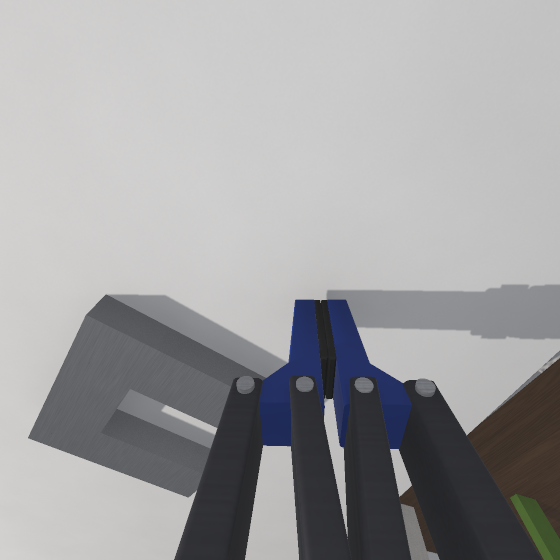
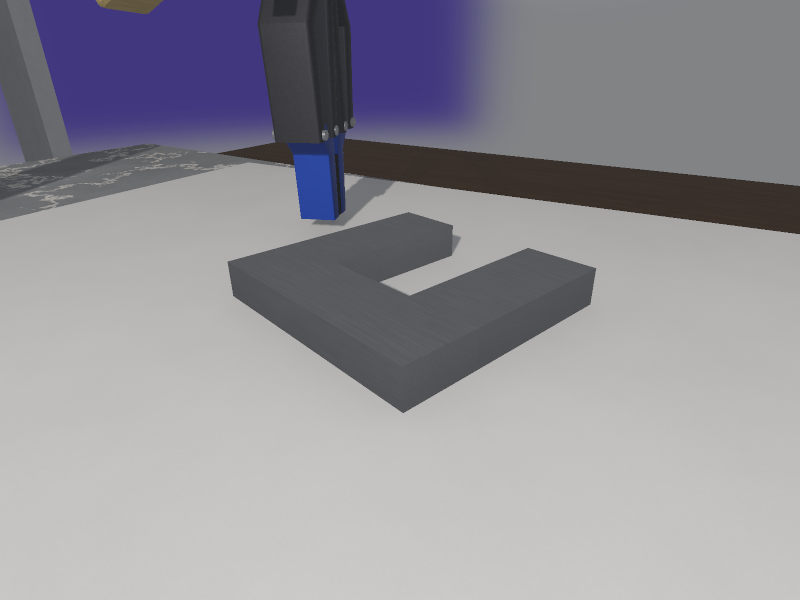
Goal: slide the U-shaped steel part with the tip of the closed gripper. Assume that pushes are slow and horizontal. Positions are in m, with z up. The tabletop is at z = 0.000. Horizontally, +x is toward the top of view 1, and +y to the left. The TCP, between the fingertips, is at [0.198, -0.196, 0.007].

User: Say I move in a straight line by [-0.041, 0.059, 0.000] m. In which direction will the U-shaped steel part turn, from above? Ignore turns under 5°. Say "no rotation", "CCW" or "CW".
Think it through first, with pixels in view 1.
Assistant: The push goes from [319, 318] to [187, 386].
In view 1, it goes mostly left.
The center of mass is at [144, 409].
The push's line passes through the center of mass.
Pushing left, through the center of mass, slides it with almost no turn.
Answer: no rotation
